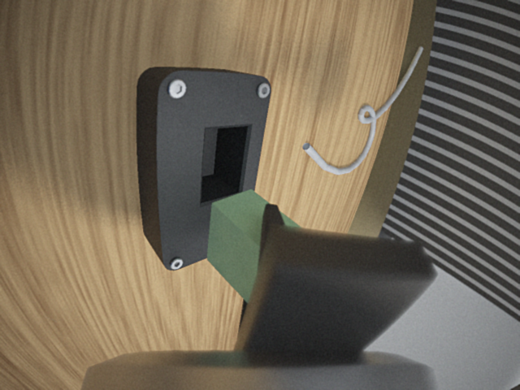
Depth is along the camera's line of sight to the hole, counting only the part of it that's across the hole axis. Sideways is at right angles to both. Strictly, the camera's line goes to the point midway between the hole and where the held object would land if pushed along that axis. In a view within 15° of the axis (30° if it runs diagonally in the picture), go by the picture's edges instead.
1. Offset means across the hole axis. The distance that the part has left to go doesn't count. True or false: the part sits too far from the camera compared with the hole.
True

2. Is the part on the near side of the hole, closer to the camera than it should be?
No

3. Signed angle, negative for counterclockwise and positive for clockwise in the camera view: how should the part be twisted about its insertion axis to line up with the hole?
2°

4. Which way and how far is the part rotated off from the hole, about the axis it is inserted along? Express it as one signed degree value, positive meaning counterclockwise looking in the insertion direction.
+2°

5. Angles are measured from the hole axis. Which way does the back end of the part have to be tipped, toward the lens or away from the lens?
Toward the lens

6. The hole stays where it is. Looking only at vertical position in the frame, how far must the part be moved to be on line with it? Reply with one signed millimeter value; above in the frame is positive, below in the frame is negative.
+17.8 mm
